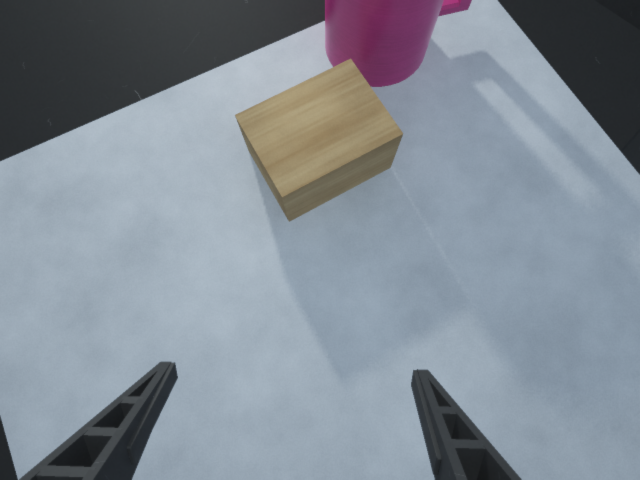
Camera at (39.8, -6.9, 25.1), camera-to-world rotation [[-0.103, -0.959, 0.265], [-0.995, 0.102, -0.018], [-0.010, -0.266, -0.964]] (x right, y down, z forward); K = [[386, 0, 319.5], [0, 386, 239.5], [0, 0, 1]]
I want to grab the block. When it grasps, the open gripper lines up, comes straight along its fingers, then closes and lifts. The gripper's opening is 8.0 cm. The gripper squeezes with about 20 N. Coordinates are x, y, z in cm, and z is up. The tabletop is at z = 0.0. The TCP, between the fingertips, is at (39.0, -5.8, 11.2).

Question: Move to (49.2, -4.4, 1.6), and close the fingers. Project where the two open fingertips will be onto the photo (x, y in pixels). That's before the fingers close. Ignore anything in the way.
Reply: (209, 199) and (332, 202)

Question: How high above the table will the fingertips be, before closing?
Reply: 1.6 cm

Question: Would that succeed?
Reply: No.

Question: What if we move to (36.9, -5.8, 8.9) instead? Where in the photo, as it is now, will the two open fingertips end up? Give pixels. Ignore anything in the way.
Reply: (199, 423) and (407, 430)

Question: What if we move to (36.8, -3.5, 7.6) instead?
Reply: (155, 426) and (347, 433)
